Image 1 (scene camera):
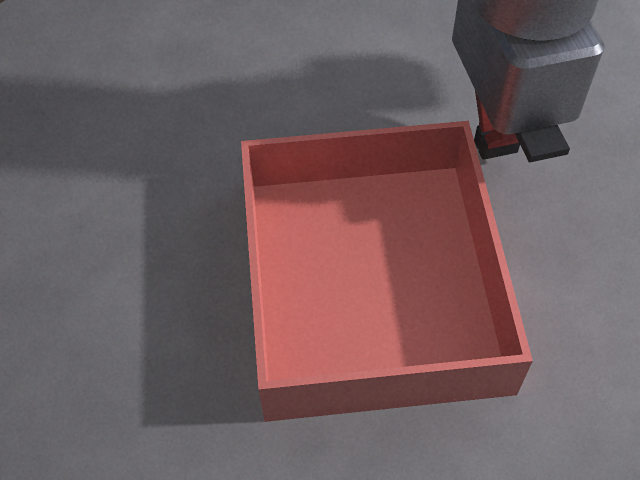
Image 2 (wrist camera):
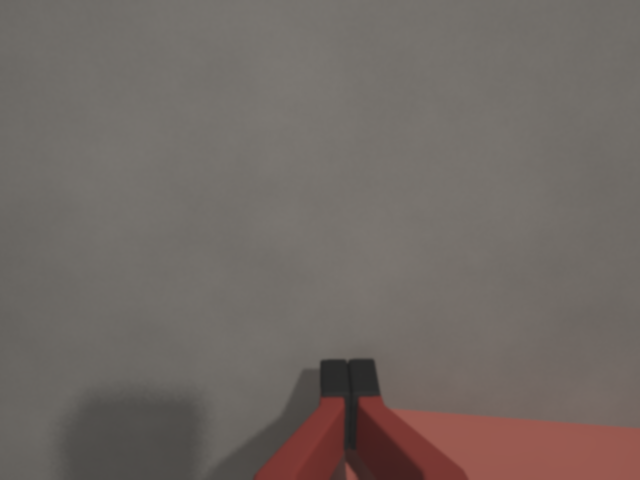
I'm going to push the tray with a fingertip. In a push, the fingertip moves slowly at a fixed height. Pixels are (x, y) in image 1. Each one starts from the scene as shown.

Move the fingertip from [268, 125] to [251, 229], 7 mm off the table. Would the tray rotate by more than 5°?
Yes

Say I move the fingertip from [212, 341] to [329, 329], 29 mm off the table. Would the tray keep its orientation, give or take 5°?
No.

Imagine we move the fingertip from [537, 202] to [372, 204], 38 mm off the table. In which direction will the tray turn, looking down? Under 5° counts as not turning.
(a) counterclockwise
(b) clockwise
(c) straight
a

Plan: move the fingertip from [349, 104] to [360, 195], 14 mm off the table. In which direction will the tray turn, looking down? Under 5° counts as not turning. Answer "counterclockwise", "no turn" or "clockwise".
no turn

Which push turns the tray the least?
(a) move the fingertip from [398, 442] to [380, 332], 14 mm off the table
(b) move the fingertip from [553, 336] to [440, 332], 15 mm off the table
(a)

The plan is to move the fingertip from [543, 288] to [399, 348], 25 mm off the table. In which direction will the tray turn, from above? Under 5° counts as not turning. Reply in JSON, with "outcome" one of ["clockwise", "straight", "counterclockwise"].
{"outcome": "clockwise"}

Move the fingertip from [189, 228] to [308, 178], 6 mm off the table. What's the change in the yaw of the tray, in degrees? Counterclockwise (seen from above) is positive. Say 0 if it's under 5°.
-24

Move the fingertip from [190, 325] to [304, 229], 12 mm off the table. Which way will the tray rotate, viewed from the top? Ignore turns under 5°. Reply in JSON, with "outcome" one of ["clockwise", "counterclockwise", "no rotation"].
{"outcome": "clockwise"}

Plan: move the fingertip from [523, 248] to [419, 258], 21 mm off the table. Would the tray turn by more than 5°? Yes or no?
No

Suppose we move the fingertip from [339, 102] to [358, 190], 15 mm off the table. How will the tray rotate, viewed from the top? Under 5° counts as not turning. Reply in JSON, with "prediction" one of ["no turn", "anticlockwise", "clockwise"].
{"prediction": "no turn"}
